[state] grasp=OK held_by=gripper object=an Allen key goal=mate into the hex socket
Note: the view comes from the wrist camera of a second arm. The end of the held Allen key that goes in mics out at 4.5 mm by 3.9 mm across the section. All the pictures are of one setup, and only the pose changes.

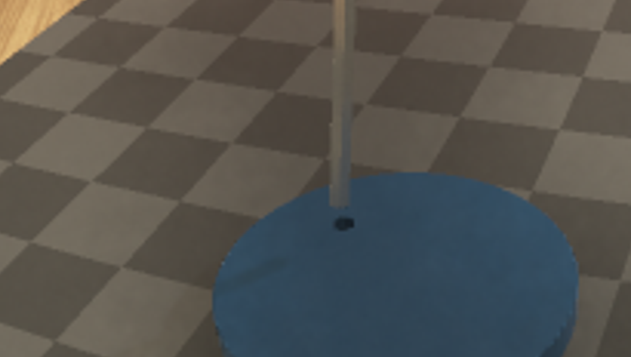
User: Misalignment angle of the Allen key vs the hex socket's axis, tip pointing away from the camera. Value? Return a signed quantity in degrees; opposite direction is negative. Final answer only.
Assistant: -2.2

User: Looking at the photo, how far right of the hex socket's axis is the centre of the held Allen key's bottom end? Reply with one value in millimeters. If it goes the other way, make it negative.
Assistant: 0
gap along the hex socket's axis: 8 mm

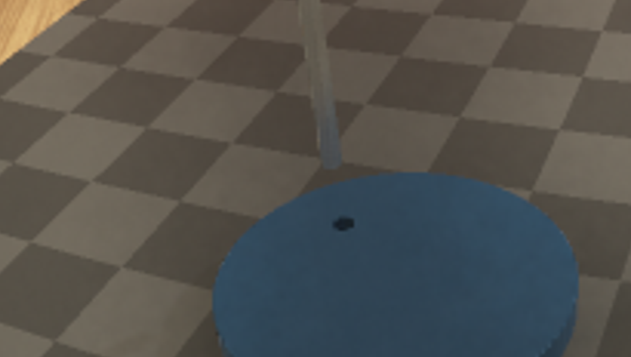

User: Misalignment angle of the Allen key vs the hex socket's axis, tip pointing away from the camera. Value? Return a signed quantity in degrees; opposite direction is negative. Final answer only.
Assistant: 7.4

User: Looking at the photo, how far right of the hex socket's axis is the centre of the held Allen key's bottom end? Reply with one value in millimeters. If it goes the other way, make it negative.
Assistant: -1
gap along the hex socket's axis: 17 mm

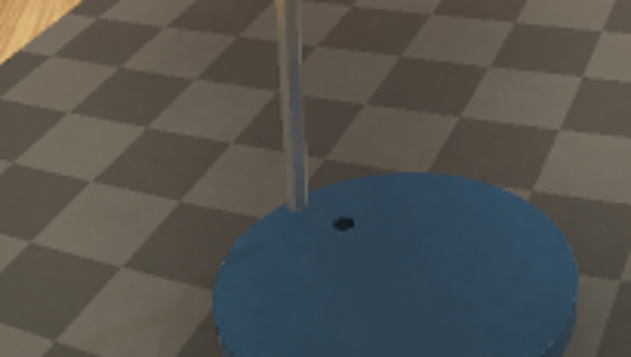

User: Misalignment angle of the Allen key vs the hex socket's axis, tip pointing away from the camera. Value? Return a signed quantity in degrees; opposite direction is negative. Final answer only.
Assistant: 3.3

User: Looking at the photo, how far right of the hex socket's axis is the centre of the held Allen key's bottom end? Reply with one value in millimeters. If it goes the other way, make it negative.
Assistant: -9
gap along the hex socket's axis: 6 mm

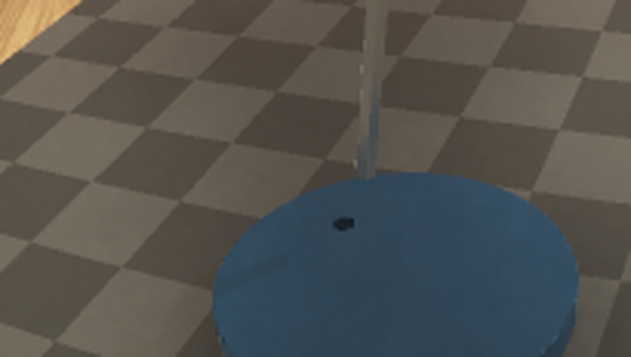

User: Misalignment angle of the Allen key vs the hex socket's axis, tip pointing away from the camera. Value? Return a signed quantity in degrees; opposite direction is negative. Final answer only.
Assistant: 3.7

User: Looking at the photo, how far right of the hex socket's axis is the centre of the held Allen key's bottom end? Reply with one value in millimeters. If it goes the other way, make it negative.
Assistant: 6
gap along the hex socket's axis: 12 mm

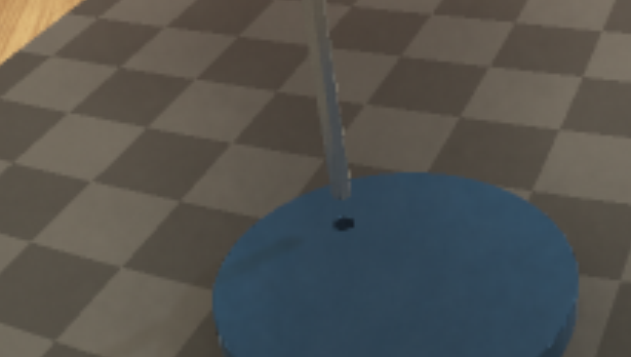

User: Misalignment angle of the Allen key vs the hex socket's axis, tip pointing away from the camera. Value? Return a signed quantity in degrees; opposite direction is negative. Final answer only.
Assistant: 10.6

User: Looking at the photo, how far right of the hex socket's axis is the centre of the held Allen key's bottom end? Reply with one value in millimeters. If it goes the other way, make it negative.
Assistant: 0
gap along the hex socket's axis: 7 mm
